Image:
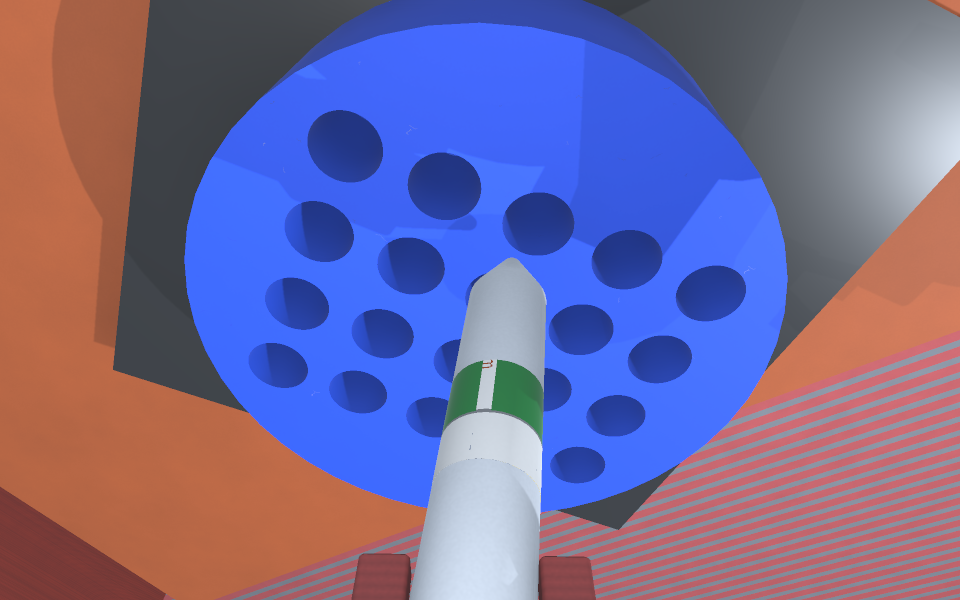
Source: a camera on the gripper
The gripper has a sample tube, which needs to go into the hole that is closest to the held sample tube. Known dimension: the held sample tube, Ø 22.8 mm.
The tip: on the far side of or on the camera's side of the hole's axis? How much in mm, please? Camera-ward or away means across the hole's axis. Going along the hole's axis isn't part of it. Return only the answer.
Far side, 6 mm

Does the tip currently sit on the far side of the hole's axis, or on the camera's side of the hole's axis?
Far side

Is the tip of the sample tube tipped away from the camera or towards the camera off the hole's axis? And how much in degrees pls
Away, 0.3°

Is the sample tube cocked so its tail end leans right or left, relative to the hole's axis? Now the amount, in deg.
Left, 2.4°

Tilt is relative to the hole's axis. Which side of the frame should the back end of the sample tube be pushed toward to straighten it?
Right

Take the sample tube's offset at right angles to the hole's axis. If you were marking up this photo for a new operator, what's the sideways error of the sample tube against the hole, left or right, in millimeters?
Left, 9 mm

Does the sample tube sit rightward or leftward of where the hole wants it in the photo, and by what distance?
Leftward, 9 mm
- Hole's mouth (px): (538,225)
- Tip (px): (511,265)
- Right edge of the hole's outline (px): (574,224)
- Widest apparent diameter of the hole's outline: 72 px
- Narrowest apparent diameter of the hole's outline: 63 px
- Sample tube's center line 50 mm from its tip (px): (500,367)
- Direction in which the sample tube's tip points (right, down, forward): [0.10, -0.57, 0.81]
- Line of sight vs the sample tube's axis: 32.1°
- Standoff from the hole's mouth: 15 mm
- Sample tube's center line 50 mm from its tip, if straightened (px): (508,368)
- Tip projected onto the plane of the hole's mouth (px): (512,241)
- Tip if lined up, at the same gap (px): (538,248)
